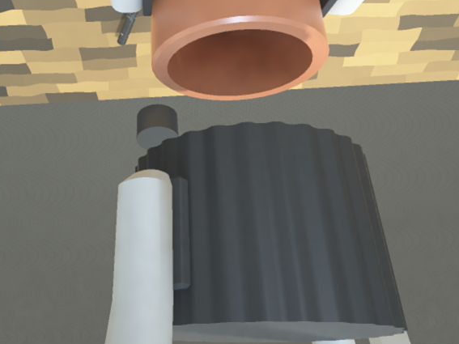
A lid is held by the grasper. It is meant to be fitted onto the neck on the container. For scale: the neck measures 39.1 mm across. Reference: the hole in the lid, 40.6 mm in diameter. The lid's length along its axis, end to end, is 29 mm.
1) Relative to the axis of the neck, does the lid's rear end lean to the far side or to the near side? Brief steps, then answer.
If it were straight, the lid would be seen about 75° from end-on
It's seen about 70° from end-on
Its rear end leans 75 - 70 = 5° to the near side, so its leading end points to the far side
=> Near side
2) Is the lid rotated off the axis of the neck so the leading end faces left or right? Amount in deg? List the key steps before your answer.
Leading end at (246, 171)
20 mm back along its center line: (257, 278)
If it were straight, that would be at (257, 279)
The difference has a component of 0.2 px left
At about 5.62 px/mm, that's 0.2 / 5.62 = 0.0 mm
Its rear end leans asin(0.0 / 20) = 0° that way
=> 0 degrees
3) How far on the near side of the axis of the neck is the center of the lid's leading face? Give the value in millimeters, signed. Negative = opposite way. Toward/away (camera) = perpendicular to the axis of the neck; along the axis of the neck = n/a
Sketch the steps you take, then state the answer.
Leading end at (246, 171), neck at (238, 66)
Gap along the axis ≈ 23.5 mm
Pushed straight on, it lands at (236, 67)
Its miss has a component of 0.6 px to the far side
Scale that way ≈ 2.01 px/mm
Offset = 0.6 / 2.01 = 0.3 mm
=> -0.3
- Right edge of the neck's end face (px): (325, 58)
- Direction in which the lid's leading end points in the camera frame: [0.00, -0.84, 0.55]
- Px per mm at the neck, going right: 4.5
